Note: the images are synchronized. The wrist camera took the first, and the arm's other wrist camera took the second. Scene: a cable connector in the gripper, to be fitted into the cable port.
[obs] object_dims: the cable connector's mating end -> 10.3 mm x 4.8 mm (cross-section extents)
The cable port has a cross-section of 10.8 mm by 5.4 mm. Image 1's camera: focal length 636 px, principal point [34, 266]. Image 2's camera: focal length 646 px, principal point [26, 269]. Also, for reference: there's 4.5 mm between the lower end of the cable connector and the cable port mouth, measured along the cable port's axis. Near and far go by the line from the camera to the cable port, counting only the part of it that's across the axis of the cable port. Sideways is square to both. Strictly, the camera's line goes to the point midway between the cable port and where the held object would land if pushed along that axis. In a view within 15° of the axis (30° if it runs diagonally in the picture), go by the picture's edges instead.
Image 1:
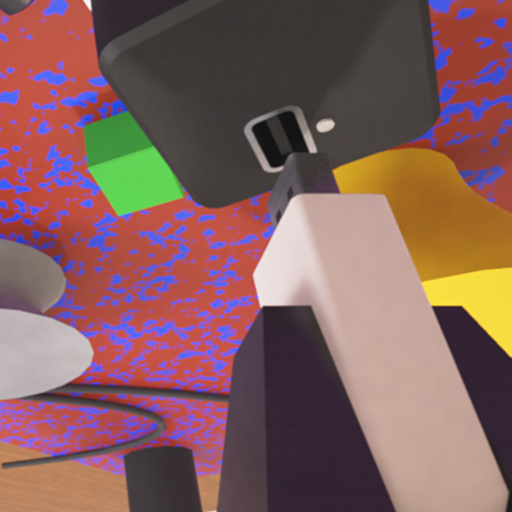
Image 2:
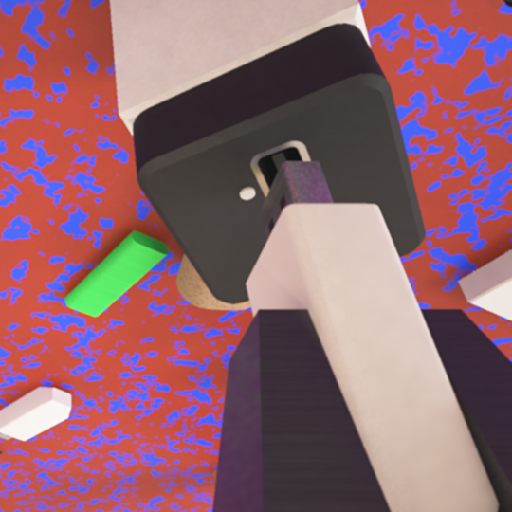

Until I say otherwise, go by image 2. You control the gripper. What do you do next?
Tilt the cable connector's back end 5 deg toward the camera, pivoting on its leading end. Twist it 33 deg counterclockwise, as seen from its back end. Shift the cable connector 2.9 mm away from the camera. Then slide it straight in.
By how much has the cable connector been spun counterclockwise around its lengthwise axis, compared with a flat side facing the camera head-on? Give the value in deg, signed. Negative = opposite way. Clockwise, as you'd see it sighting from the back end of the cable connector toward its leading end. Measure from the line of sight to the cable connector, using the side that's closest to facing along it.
-28
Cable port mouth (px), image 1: [281, 140]
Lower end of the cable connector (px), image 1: [295, 179]
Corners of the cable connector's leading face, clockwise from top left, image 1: [289, 151], [328, 151], [300, 204], [264, 204]
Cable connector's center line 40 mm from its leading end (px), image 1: [393, 491]
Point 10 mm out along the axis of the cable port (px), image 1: [300, 202]
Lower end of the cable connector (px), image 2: [287, 187]
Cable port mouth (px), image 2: [286, 178]
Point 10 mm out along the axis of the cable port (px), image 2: [303, 231]
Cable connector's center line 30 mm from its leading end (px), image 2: [354, 404]
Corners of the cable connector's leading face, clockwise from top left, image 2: [282, 159], [321, 159], [293, 212], [257, 212]
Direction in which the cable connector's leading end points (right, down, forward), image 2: [0.00, -0.82, 0.57]
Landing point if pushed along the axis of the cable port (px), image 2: [280, 164]
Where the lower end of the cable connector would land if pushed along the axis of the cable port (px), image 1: [286, 152]
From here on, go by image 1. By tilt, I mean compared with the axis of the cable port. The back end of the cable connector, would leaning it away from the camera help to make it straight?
Yes
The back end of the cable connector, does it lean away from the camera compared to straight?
No
